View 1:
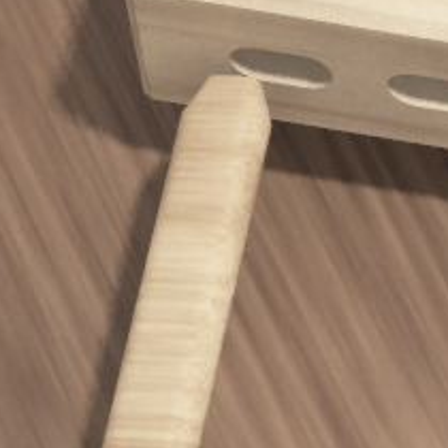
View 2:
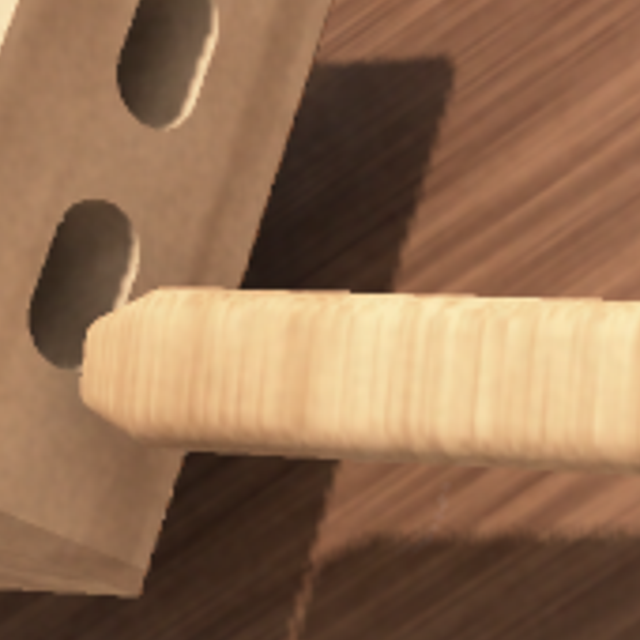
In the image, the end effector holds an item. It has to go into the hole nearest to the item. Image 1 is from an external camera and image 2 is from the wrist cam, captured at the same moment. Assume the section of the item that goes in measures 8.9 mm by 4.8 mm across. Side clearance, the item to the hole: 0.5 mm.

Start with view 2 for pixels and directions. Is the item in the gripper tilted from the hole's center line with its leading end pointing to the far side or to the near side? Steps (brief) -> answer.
If it were straight, the item would be seen about 41° from end-on
It's seen about 48° from end-on
Its tail end leans 48 - 41 = 7° to the far side, so its leading end points to the near side
So: Near side
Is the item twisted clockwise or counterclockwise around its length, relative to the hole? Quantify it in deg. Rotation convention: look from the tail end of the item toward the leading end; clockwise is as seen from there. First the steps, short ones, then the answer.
Across its leading end, its midline runs from (97, 413) to (107, 317)
Matched to the hole, that would run from (87, 410) to (117, 321)
So it's rolled about 16° counterclockwise
So: Counterclockwise, 16°
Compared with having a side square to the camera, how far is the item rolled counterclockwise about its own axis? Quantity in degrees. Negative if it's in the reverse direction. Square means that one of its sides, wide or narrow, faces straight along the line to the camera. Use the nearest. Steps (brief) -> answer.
Across its leading end, its midline runs from (97, 413) to (107, 317)
Square to the camera, that would run from (100, 413) to (104, 317)
So it's rolled about 4° clockwise
So: -4
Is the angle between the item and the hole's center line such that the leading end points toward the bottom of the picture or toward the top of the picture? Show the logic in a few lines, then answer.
Leading end at (102, 365)
20 mm back along its center line: (413, 378)
If it were straight, that would be at (385, 366)
The difference has a component of 13.8 px toward the bottom of the picture
At about 19.1 px/mm, that's 13.8 / 19.1 = 0.7 mm
Its tail end leans asin(0.7 / 20) = 2° that way, so its leading end points toward the top of the picture
So: Up
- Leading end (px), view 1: (235, 82)
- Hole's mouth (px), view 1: (281, 68)
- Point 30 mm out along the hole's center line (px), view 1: (206, 348)
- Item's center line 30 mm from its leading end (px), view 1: (166, 378)
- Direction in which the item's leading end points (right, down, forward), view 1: [0.16, -0.91, 0.38]
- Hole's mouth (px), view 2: (85, 284)
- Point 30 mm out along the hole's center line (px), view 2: (520, 276)
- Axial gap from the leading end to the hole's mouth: 1.4 mm
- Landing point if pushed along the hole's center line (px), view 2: (83, 365)
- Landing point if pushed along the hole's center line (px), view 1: (238, 69)
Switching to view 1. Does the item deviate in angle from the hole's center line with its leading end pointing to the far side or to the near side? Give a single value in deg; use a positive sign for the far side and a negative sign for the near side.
-6
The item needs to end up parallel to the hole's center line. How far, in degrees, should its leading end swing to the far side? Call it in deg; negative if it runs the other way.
+6
